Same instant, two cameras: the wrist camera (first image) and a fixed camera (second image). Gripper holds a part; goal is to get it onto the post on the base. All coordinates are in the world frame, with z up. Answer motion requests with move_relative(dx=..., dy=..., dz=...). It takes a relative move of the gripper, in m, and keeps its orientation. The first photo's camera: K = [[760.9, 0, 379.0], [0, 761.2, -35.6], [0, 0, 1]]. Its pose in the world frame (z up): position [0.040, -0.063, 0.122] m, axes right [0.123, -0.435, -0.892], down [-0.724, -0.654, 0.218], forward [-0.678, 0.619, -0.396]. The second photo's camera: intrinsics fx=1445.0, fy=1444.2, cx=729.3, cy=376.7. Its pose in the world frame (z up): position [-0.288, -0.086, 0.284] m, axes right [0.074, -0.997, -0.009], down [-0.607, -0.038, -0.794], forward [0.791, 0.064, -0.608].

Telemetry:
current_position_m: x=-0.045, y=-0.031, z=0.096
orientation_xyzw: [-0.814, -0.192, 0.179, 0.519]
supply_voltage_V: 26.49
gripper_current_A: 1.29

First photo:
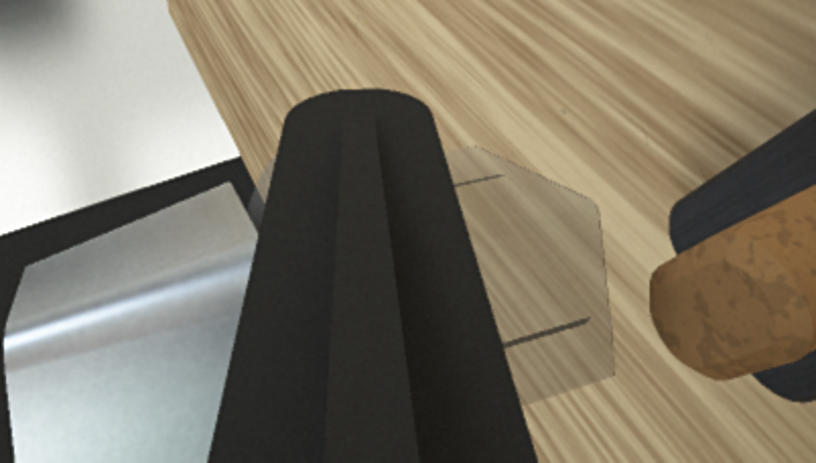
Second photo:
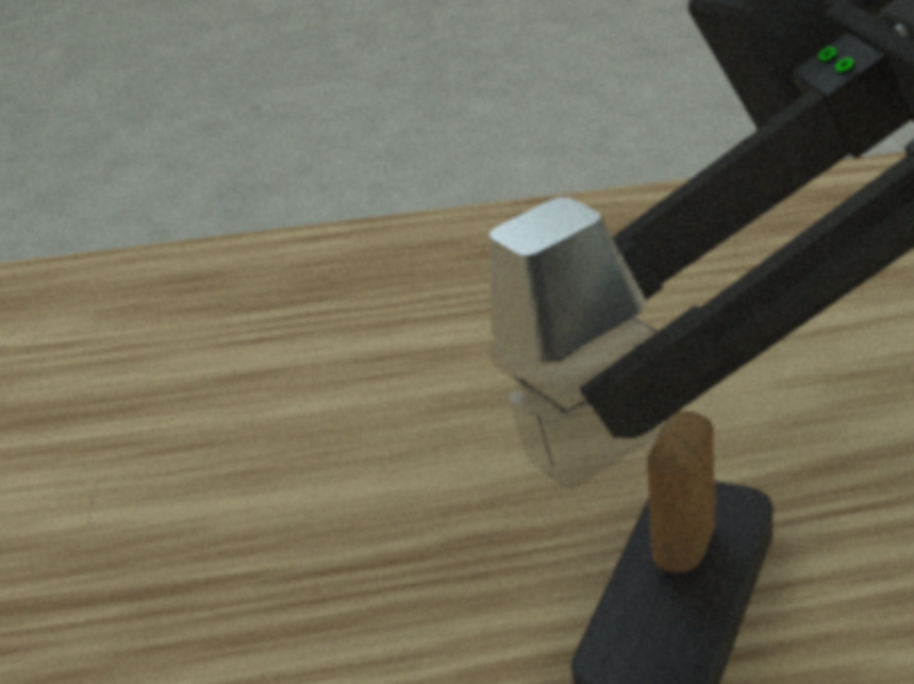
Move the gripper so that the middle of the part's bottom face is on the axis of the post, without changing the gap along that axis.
move_relative(dx=0.010, dy=-0.017, dz=0.000)
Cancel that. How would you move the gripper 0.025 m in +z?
move_relative(dx=0.000, dy=0.000, dz=0.025)
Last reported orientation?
[-0.814, -0.192, 0.179, 0.519]
